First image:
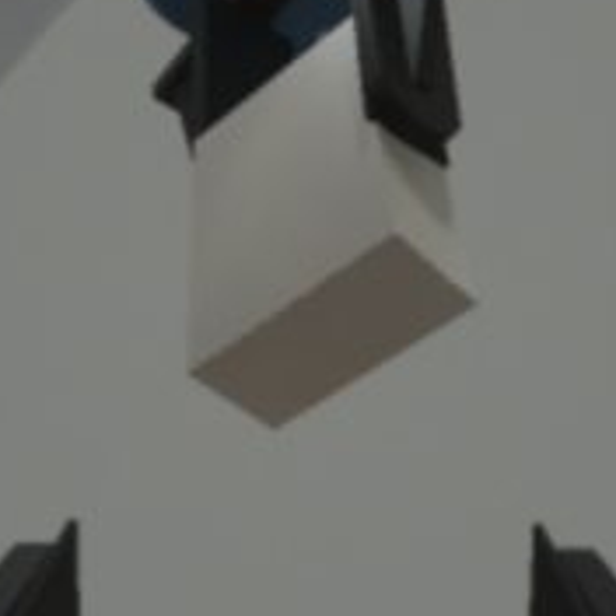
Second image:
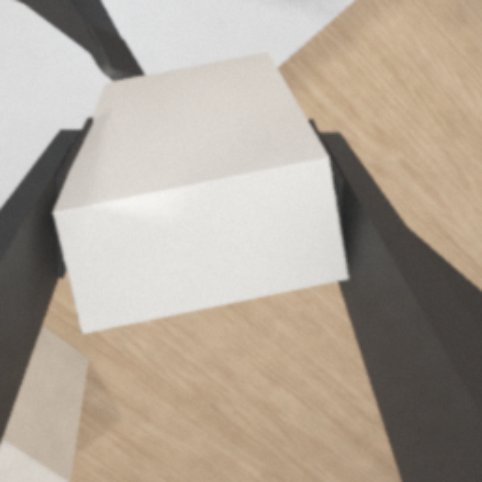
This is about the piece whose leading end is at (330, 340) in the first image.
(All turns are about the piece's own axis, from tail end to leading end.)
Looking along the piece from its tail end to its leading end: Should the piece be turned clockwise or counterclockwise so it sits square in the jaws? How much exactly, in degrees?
11.4° clockwise
